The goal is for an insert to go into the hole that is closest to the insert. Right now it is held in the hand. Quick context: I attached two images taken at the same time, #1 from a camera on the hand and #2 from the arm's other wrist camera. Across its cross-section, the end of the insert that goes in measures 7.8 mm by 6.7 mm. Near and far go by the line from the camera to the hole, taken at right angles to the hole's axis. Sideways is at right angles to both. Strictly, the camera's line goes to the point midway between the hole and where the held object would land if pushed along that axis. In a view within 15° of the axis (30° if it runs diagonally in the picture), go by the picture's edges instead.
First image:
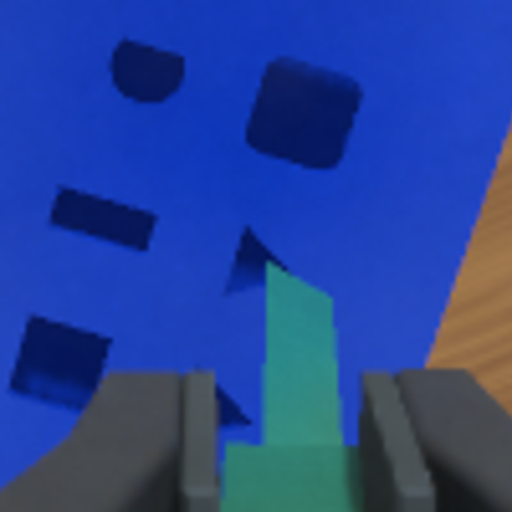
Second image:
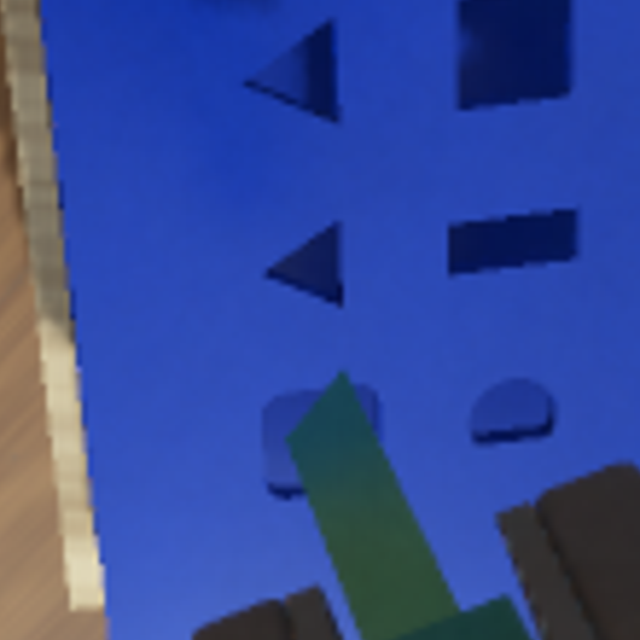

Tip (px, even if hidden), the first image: [288, 296]
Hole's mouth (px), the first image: [254, 266]
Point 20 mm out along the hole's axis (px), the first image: [259, 302]
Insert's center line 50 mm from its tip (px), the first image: [290, 483]
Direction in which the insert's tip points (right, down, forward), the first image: [0.08, -0.39, 0.91]
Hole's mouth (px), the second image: [314, 267]
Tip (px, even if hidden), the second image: [333, 416]
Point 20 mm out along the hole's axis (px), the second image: [345, 354]
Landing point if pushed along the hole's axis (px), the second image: [293, 297]
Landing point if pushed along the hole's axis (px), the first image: [278, 249]

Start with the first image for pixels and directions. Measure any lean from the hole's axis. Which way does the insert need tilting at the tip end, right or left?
Left

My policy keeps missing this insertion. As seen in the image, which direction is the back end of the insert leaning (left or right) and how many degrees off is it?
Left, 2 degrees

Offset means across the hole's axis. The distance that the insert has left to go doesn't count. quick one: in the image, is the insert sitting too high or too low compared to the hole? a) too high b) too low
a

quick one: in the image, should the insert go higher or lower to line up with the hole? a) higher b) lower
b

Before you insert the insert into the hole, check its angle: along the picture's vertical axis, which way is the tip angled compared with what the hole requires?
Up

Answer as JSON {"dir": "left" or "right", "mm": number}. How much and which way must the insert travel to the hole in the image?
{"dir": "left", "mm": 3}

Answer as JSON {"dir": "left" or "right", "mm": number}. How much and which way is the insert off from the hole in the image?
{"dir": "right", "mm": 3}

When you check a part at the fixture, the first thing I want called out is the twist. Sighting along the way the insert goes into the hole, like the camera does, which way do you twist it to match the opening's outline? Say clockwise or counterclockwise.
clockwise

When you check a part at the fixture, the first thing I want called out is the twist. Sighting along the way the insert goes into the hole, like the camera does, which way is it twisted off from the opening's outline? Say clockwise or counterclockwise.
counterclockwise
